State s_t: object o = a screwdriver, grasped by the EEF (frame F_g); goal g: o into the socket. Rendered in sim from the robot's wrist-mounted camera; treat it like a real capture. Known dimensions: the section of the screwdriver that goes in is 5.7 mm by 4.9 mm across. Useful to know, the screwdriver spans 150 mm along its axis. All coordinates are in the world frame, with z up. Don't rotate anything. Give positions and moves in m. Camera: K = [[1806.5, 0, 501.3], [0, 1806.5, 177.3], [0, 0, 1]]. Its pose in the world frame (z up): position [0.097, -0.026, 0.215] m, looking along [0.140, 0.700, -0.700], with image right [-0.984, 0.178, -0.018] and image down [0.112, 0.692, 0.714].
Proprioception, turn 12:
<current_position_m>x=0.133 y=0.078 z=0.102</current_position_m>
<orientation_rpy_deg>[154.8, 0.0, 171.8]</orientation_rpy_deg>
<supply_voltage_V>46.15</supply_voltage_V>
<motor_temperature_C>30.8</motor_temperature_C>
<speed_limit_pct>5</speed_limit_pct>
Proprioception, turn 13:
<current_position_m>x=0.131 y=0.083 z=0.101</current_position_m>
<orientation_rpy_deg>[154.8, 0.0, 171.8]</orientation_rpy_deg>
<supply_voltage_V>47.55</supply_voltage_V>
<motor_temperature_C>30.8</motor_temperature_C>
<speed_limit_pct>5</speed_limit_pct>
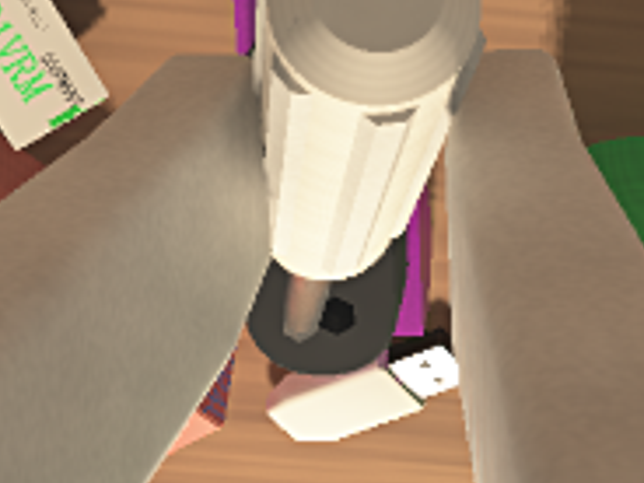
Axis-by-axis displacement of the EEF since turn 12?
x=-0.002 y=0.005 z=-0.001

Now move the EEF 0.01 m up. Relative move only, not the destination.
x=0.000 y=0.000 z=0.010
